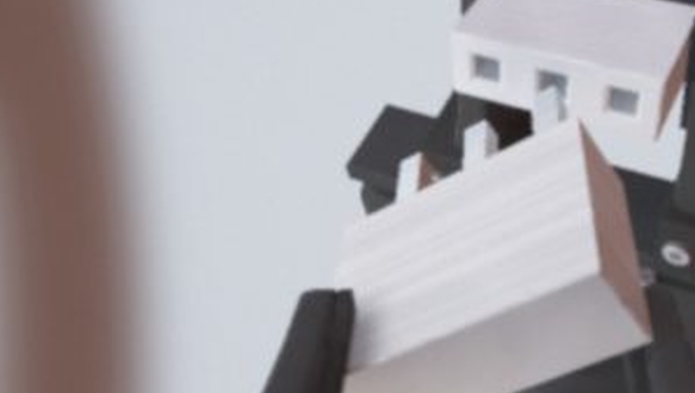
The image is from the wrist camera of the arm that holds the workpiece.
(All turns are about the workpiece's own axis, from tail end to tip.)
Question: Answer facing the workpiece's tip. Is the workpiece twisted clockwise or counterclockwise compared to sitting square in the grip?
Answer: clockwise
